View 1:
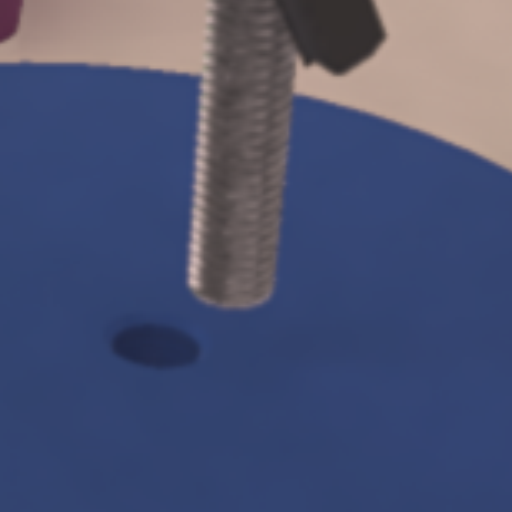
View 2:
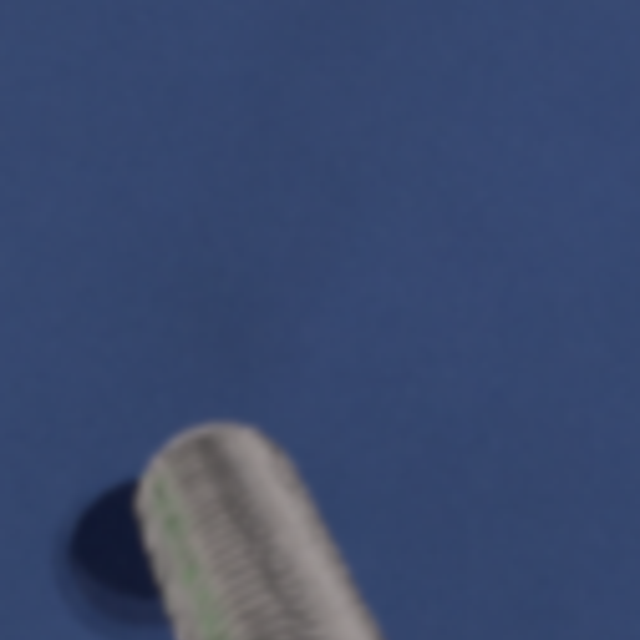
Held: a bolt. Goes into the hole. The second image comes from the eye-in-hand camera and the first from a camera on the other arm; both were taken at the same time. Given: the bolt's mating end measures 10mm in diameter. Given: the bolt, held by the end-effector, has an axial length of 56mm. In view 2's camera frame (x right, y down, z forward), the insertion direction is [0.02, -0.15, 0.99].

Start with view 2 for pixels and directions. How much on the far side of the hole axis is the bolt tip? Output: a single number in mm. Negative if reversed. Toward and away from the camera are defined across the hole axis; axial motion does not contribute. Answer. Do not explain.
-6

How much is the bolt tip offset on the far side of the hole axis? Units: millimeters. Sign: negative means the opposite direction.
-6
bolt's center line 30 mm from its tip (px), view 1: (249, 56)
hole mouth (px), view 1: (156, 339)
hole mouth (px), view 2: (149, 558)
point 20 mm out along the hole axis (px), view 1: (172, 188)
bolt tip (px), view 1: (230, 286)
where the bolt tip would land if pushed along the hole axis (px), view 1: (223, 346)
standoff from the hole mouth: 8 mm
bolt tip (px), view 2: (217, 495)
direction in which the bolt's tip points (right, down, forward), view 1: [0.03, 0.82, 0.57]

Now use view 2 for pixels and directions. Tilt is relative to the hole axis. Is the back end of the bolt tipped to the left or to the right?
right

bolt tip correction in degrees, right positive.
5
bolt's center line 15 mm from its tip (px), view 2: (259, 594)
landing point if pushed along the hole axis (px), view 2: (209, 459)

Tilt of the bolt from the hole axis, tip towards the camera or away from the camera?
towards

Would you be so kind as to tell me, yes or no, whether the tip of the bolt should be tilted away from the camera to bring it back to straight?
Yes
